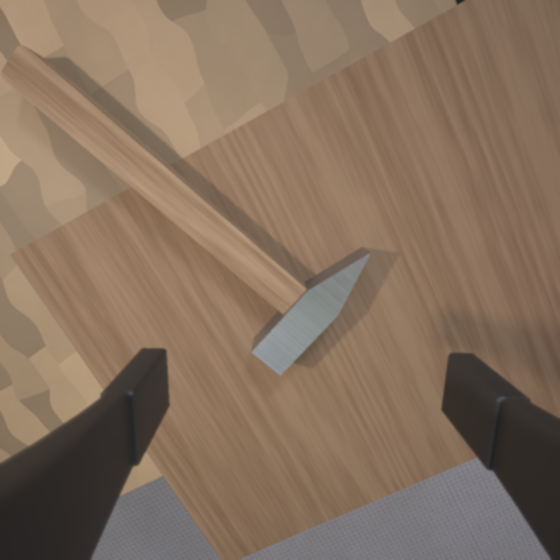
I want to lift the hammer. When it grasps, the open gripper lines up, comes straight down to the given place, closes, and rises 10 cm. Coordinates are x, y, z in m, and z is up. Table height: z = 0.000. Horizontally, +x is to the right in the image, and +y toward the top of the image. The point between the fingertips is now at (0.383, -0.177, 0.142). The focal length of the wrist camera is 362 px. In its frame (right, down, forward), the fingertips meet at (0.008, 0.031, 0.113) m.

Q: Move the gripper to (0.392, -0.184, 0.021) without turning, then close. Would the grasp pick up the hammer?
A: Yes

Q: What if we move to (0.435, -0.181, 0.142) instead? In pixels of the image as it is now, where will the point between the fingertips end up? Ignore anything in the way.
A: (469, 393)

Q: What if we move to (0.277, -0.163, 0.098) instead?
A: (46, 300)
